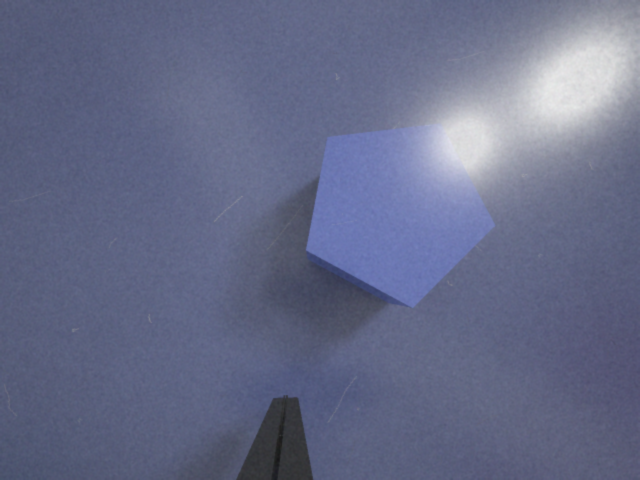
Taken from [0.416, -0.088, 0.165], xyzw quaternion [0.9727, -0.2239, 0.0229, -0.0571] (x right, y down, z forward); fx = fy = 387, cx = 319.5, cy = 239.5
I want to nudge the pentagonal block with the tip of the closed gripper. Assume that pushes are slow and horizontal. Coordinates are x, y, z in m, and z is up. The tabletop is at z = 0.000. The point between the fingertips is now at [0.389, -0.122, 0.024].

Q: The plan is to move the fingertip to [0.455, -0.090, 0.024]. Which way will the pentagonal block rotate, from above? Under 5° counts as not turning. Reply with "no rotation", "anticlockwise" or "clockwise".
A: anticlockwise
